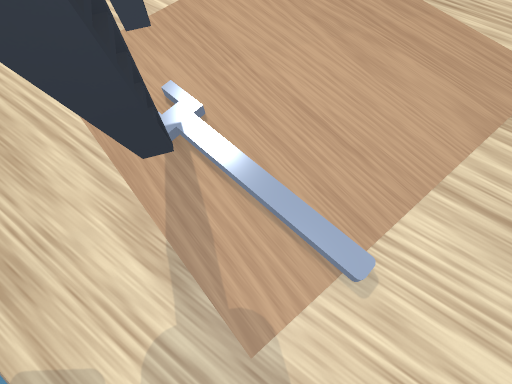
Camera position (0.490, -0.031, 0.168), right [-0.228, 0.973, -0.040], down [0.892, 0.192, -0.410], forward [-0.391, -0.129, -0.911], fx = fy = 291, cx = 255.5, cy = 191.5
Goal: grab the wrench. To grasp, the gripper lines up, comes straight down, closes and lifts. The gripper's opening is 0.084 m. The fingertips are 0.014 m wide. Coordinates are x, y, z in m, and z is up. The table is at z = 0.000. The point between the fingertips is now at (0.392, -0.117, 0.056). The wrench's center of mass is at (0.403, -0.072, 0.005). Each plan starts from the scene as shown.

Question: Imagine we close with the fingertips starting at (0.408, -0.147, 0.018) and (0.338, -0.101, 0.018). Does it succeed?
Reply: No

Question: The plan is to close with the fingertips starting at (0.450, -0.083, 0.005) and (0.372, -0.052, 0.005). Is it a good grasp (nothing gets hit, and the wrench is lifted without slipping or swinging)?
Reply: Yes

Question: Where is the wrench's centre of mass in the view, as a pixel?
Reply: (235, 164)
